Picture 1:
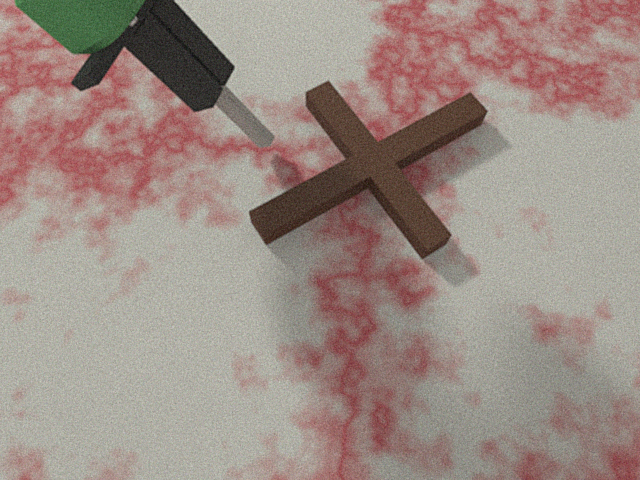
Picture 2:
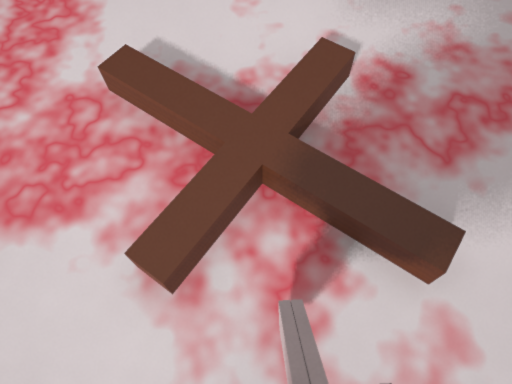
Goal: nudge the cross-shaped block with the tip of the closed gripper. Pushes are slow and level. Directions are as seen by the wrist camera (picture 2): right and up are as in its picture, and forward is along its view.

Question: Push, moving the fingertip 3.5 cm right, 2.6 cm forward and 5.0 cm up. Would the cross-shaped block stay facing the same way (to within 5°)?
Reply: No.

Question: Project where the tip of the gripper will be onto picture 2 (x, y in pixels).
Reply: (374, 161)

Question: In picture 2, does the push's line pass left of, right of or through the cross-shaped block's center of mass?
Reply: Right of it
